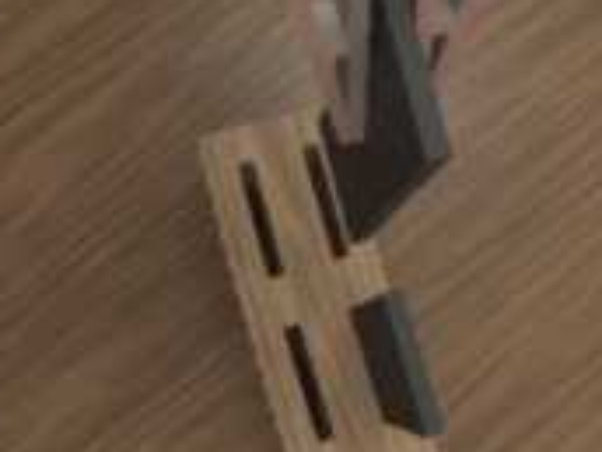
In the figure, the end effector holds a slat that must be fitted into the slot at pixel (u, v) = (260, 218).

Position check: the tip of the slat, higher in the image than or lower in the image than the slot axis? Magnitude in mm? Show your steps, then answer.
Bottom at (341, 182), slot at (260, 218)
Gap along the axis ≈ 18.6 mm
Pushed straight in, it lands at (332, 198)
Its miss has a component of 23.4 px up in the image
Scale that way ≈ 4.35 px/mm
Offset = 23.4 / 4.35 = 5.4 mm
Answer: 5.4 mm higher

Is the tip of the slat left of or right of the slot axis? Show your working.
Bottom at (341, 182), slot at (260, 218)
Gap along the axis ≈ 18.6 mm
Pushed straight in, it lands at (332, 198)
Its miss has a component of 71.9 px right
Scale that way ≈ 4.38 px/mm
Offset = 71.9 / 4.38 = 16.4 mm
Answer: Right
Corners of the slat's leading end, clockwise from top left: (318, 124), (334, 120), (366, 242), (350, 246)
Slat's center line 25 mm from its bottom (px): (356, 156)
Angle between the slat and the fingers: 27°
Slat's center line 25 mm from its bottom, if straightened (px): (357, 156)
